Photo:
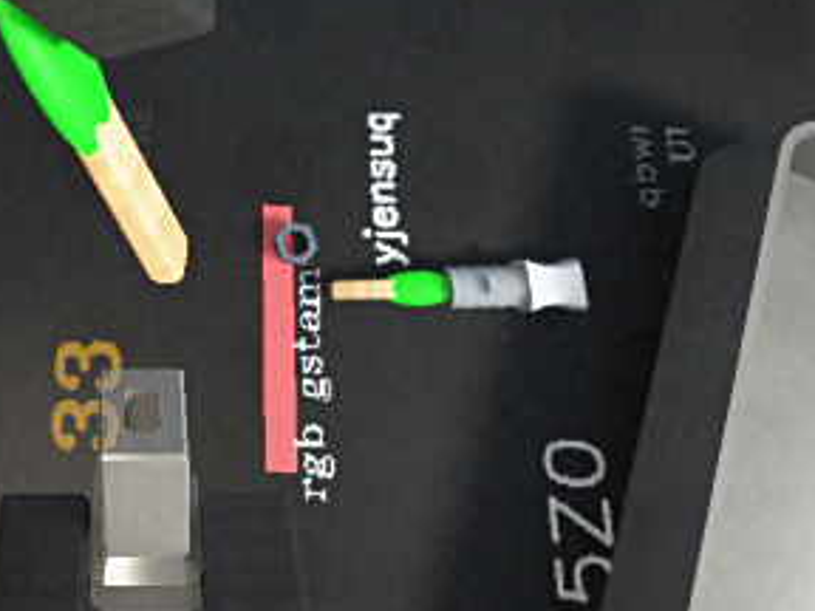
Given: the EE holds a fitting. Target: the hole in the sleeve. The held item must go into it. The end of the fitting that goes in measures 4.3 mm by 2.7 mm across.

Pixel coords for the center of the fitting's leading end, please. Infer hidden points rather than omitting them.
(172, 265)

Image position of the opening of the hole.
(141, 409)

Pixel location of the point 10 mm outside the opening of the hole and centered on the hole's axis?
(139, 335)

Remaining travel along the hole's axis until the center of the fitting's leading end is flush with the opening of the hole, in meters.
0.0250 m

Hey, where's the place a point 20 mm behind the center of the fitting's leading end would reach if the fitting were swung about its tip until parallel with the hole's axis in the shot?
(171, 50)

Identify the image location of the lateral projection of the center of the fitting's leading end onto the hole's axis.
(135, 209)

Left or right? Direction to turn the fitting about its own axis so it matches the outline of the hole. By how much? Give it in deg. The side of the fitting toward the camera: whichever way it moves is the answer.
right, 12°

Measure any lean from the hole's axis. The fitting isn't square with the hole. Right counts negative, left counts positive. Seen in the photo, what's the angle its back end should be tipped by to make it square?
-23°

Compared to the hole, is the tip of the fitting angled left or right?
Right.

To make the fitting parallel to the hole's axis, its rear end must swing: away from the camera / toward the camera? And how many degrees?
toward, 1°

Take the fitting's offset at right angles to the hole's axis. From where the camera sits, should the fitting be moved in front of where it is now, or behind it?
behind
